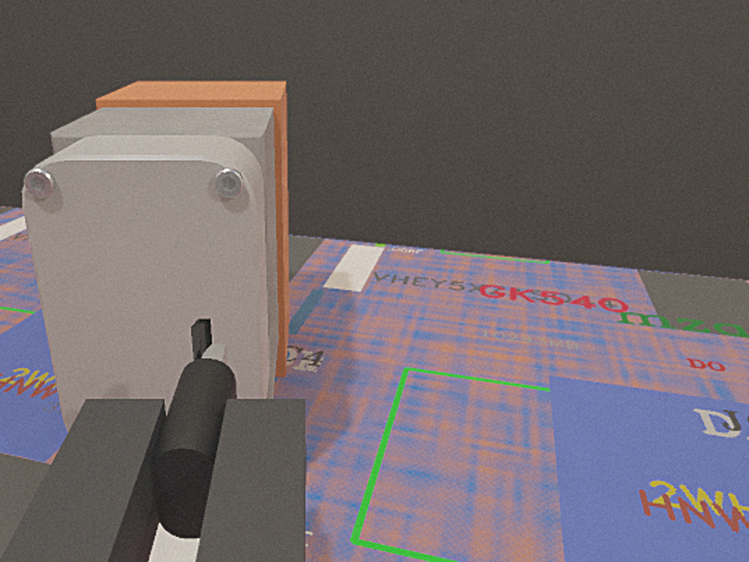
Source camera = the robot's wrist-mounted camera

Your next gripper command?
Move the gripped connector 4.6 mm left and 9.6 mm to the far side. Then slide it straight in.

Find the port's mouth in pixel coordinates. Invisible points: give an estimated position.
(202, 345)

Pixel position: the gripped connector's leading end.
(216, 375)

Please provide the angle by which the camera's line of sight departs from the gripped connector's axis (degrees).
31.7 degrees

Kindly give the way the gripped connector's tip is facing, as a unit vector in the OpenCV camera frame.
[-0.01, -0.39, 0.92]

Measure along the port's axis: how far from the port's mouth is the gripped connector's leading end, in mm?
25.7 mm

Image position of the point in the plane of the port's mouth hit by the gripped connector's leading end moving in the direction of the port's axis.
(231, 316)

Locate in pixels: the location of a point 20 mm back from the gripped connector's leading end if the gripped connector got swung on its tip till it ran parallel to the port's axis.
(200, 439)
